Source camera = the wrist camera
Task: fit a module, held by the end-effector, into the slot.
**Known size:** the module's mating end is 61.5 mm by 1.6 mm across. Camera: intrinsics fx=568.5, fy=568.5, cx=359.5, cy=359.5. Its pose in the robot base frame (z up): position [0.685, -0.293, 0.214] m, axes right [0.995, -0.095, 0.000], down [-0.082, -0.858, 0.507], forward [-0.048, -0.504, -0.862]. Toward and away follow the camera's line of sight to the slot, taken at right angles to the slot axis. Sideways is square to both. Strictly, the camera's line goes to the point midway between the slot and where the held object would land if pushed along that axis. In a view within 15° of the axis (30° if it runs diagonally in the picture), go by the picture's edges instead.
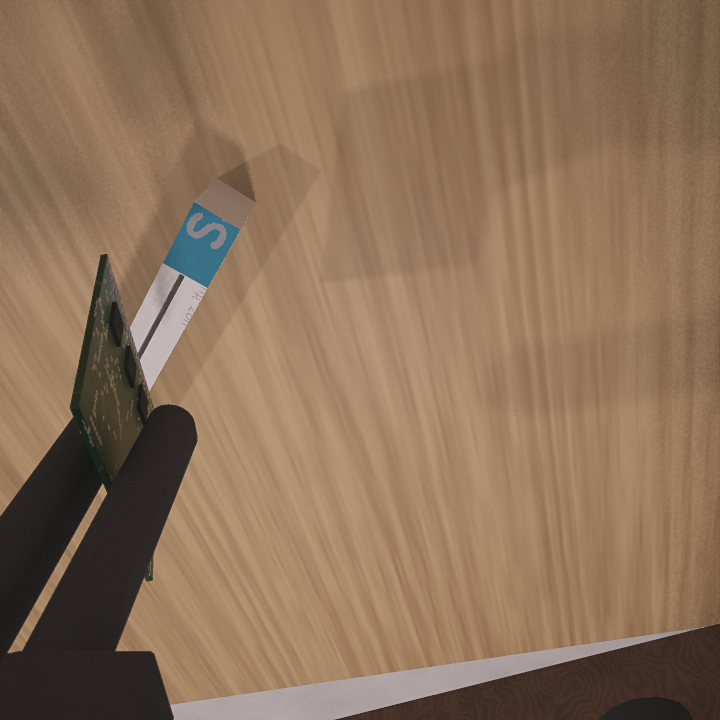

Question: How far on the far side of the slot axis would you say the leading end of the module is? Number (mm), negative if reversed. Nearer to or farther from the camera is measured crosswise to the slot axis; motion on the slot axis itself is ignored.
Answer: -22.7
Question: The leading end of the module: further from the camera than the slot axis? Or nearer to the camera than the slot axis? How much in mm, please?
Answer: Nearer, 22.7 mm
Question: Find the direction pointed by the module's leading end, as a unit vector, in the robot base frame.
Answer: [-0.22, 0.20, -0.96]
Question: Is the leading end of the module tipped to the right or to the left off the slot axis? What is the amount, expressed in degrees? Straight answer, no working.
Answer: Left, 17.0°
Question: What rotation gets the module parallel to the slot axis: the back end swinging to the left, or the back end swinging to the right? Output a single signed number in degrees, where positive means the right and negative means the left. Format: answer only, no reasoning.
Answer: -17.0
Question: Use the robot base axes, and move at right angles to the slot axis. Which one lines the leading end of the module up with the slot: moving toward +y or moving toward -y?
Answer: -y
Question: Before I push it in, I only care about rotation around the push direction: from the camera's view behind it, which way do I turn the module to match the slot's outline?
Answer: Clockwise
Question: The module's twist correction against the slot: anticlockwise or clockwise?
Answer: The twist correction is clockwise.
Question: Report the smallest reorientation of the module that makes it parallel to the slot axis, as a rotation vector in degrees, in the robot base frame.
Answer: [-11, -13, 0]
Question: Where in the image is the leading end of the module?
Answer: x=133, y=348
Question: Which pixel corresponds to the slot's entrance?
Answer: x=146, y=341
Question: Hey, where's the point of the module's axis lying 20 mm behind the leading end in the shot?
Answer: x=128, y=396
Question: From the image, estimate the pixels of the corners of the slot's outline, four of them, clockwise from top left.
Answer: x=178, y=275, x=183, y=278, x=118, y=400, x=113, y=397
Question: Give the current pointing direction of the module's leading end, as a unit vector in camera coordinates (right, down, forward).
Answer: [-0.23, -0.64, 0.74]
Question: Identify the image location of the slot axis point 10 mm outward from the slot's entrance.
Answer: x=137, y=355
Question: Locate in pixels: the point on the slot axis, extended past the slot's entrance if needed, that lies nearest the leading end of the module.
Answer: x=104, y=403
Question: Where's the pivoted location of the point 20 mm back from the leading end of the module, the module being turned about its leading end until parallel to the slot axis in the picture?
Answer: x=106, y=386
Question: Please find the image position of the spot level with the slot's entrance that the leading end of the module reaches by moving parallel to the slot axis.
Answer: x=172, y=293
